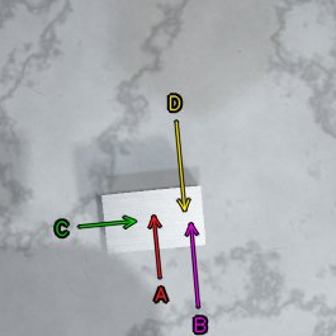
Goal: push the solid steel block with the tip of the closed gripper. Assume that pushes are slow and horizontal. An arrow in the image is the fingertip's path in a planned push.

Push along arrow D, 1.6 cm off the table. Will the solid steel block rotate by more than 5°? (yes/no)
yes
